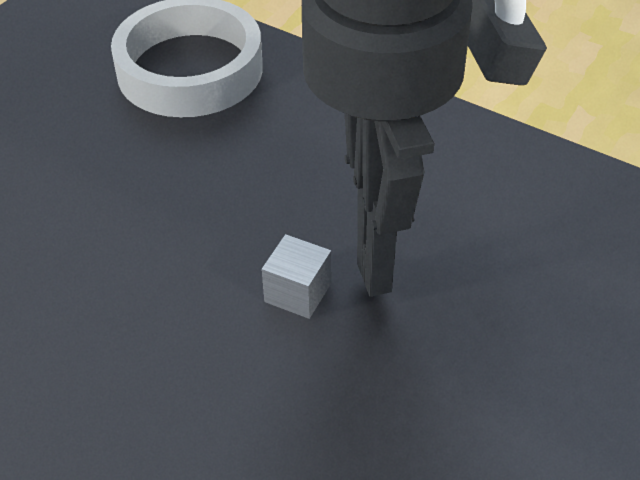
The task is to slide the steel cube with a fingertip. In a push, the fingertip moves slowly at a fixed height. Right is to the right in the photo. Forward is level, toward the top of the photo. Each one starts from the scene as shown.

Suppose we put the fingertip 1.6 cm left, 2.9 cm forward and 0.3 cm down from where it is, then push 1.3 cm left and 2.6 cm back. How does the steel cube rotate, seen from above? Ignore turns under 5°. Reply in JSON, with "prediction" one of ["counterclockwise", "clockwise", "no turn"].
{"prediction": "clockwise"}

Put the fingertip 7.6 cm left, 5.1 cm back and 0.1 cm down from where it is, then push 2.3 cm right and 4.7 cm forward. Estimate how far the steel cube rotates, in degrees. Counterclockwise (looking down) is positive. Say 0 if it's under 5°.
-36

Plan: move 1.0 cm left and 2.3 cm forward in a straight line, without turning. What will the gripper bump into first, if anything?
Nothing

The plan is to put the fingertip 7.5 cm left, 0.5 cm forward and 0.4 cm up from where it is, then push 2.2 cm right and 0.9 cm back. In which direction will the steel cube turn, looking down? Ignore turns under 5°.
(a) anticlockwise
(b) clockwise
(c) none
a

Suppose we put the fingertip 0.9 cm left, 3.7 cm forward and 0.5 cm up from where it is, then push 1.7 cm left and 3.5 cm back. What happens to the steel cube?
It slides, and turns clockwise by about 35° (seen from above).

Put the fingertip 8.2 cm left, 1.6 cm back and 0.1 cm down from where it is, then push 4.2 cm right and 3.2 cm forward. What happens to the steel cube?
It slides, and turns clockwise by about 50° (seen from above).

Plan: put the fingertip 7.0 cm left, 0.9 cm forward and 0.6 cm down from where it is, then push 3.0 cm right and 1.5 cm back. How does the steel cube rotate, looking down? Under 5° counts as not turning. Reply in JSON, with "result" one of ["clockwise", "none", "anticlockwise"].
{"result": "anticlockwise"}

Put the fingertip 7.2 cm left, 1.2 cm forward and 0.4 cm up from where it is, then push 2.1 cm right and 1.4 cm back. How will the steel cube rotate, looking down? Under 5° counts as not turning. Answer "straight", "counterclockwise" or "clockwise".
counterclockwise

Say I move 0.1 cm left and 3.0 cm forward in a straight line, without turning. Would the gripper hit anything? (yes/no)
no

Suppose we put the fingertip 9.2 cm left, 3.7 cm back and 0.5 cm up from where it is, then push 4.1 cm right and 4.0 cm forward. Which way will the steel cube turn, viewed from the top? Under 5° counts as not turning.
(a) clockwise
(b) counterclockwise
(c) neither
a

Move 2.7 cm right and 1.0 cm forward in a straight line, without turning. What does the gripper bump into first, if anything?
Nothing
